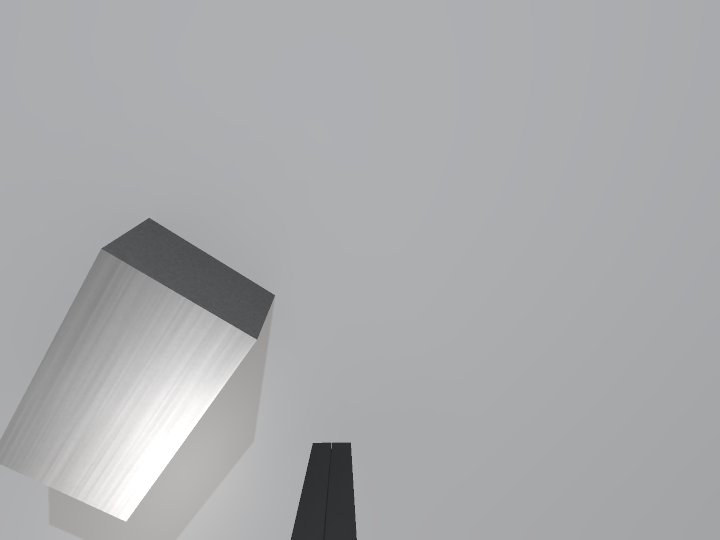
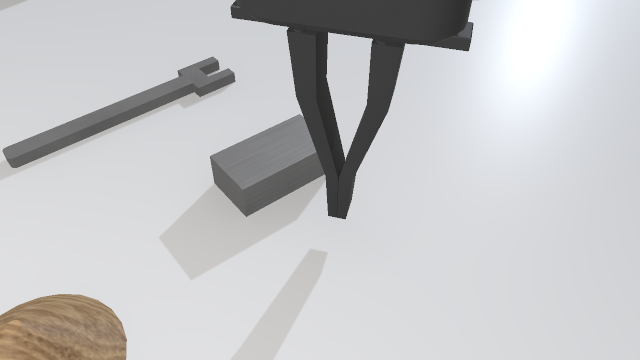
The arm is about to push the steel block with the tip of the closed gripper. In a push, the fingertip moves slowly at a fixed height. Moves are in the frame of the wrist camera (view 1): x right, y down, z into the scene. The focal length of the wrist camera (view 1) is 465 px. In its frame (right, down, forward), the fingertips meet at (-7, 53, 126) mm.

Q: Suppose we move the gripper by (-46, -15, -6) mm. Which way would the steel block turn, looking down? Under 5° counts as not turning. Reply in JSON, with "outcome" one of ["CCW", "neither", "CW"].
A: {"outcome": "CW"}
